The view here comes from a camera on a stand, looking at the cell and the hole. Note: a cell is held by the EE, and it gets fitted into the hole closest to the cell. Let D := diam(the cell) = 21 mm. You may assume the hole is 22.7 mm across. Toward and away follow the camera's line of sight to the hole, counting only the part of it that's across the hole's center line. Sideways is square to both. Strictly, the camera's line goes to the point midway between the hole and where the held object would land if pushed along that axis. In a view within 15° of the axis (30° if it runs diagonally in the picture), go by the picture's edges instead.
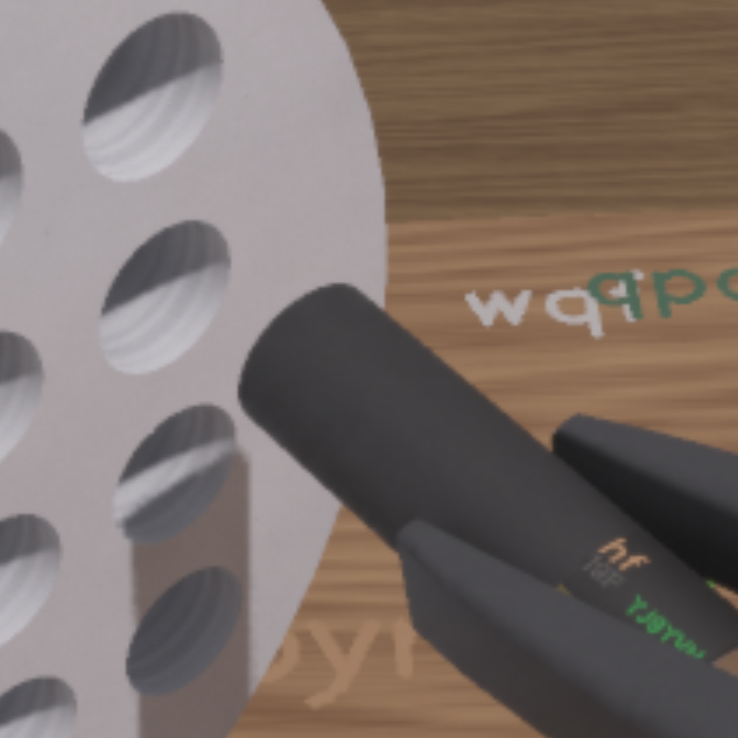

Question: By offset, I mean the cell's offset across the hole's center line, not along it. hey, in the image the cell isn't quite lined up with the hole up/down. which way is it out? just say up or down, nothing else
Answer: up
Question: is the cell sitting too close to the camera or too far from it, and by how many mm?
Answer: too close to the camera, 1.9 mm
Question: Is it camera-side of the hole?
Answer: Yes.
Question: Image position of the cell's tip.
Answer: (302, 352)
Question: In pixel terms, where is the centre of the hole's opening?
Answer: (165, 298)
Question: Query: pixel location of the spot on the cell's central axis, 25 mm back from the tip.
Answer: (435, 469)
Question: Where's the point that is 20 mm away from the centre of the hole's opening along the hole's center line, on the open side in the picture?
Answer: (268, 370)
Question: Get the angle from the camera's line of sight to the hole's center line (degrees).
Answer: 53
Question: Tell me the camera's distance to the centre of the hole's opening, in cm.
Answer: 34.5 cm
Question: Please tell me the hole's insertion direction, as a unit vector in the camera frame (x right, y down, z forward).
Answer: [-0.61, -0.49, 0.62]
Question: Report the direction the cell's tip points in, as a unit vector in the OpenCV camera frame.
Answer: [-0.57, -0.58, 0.59]
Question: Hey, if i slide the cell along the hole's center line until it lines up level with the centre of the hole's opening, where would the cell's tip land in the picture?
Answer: (177, 265)
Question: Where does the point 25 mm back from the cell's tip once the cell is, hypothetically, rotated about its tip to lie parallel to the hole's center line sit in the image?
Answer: (445, 451)
